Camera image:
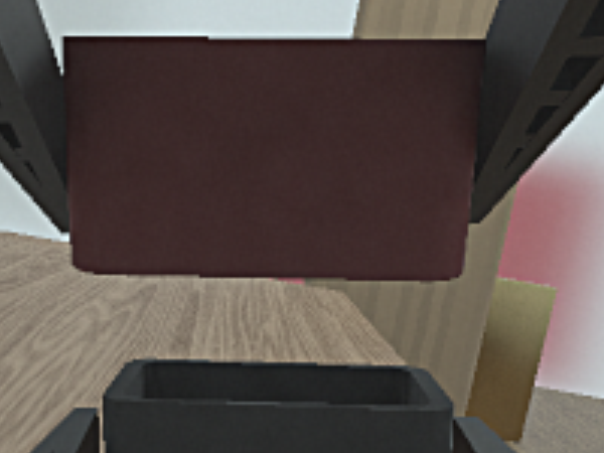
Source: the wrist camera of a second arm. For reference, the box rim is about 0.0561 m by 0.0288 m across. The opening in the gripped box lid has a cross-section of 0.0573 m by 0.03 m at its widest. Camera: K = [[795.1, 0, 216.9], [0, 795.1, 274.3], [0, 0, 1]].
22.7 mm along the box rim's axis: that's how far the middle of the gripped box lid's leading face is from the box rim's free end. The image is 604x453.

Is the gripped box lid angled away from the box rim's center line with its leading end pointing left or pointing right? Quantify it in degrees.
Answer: 0°
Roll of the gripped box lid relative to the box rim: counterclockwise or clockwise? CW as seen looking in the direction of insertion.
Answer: Counterclockwise
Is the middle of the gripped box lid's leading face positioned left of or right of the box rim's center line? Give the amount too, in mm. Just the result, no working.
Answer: Left, 2 mm
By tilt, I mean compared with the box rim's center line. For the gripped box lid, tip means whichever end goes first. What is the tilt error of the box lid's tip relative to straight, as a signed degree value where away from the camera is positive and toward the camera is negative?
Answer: +9°
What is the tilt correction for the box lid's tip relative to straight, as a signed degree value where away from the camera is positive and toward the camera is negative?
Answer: -9°
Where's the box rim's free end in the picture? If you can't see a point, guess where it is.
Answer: [275, 381]
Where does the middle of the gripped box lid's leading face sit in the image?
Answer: [264, 250]
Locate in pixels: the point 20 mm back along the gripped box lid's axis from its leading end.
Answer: [267, 131]
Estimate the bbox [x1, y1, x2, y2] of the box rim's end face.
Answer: [97, 357, 460, 411]
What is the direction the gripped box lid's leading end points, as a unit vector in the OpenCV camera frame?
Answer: [-0.01, 0.96, 0.28]
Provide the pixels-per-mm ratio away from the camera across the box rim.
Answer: 1.5
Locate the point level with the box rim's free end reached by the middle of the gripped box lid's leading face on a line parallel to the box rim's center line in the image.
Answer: [261, 380]
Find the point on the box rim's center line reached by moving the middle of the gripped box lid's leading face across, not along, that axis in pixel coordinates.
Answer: [278, 250]
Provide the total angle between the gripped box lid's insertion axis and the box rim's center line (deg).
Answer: 9°
